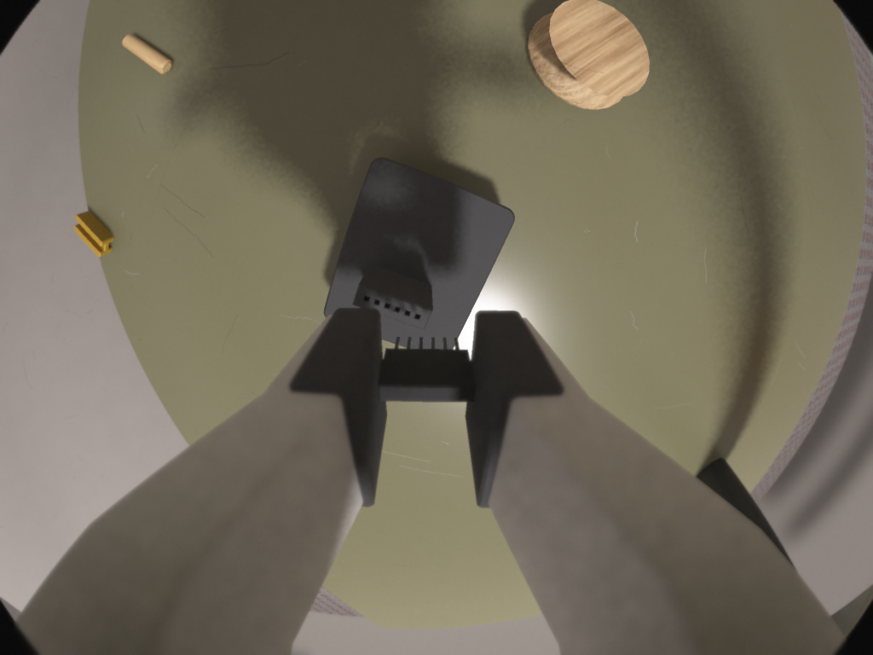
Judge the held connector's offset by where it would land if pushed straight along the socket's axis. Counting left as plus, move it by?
8.6 mm

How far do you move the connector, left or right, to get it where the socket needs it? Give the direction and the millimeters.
8.6 mm left

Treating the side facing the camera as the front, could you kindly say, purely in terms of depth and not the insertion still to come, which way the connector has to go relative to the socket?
Toward the front

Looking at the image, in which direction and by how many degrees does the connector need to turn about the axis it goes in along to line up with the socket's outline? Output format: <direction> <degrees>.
clockwise 21
